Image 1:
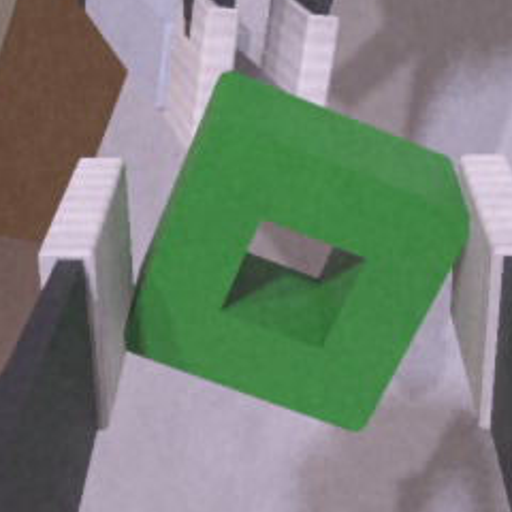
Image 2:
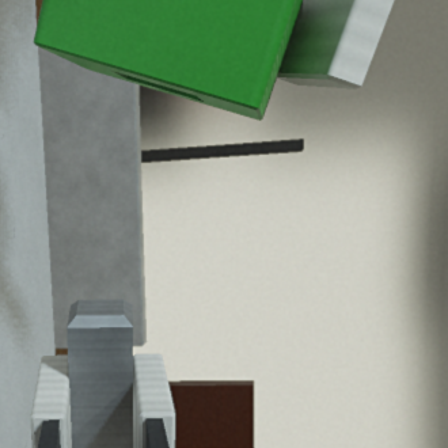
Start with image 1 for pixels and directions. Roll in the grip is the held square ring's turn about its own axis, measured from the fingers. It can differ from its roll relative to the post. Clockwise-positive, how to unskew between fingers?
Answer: -23°
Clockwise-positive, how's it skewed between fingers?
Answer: +23°
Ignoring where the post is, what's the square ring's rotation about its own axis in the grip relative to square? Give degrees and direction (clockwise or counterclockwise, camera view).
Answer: 23° clockwise
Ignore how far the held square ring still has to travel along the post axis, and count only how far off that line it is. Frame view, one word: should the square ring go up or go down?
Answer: down
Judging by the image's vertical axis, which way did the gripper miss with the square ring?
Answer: Up
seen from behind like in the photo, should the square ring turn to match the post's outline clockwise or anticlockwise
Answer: anticlockwise
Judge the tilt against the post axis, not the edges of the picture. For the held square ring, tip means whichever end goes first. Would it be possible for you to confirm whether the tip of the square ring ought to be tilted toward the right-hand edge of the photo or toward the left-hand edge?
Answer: It ought to be tilted toward the left-hand edge.
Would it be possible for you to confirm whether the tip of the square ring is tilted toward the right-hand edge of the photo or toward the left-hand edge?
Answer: It is tilted toward the right-hand edge.
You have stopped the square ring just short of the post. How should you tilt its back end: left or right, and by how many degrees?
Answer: Right, 17°
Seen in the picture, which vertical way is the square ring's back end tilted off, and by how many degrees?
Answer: Down, 3°
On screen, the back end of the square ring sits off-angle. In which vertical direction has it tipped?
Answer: Down
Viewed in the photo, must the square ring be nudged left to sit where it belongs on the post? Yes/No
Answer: No
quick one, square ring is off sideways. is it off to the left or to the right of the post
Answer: to the left
